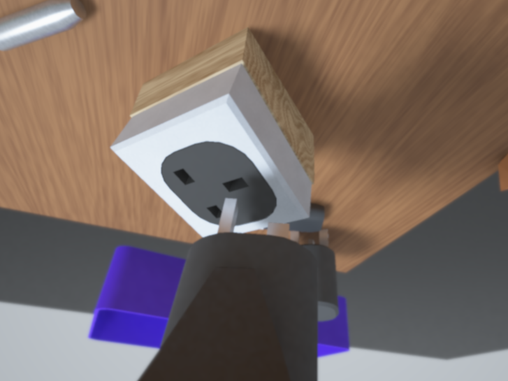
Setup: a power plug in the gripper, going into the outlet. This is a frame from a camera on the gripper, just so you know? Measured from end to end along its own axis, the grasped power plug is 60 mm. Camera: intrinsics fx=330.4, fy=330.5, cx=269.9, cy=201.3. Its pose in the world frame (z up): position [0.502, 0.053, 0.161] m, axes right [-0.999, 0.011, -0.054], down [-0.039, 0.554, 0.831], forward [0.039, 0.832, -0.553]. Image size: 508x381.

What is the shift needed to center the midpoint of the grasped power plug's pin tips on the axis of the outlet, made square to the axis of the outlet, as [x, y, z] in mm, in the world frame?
[17.4, -5.1, -2.1]
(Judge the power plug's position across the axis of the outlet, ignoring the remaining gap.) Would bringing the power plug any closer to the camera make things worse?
No
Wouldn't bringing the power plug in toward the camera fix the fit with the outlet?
Yes
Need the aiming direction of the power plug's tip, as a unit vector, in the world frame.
[-0.04, 0.13, -0.99]
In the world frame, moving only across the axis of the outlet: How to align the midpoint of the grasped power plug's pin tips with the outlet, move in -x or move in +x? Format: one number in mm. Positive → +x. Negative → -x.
+17
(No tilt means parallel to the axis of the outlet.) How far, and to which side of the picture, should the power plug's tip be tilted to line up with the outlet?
2.5° to the right
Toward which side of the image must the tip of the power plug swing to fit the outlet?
Right
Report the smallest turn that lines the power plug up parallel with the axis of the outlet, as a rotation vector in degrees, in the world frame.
[1, 2, 0]
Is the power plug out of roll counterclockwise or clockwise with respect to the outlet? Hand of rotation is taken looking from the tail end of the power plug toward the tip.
clockwise
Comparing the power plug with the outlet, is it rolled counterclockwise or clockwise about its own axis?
clockwise
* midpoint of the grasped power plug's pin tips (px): (259, 223)
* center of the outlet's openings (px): (219, 189)
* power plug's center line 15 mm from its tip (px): (254, 257)
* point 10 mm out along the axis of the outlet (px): (213, 208)
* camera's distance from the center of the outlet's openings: 13.3 cm
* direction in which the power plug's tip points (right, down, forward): [0.09, -0.75, 0.66]
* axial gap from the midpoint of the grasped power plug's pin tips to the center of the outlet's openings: 11 mm
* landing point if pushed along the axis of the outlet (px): (263, 202)
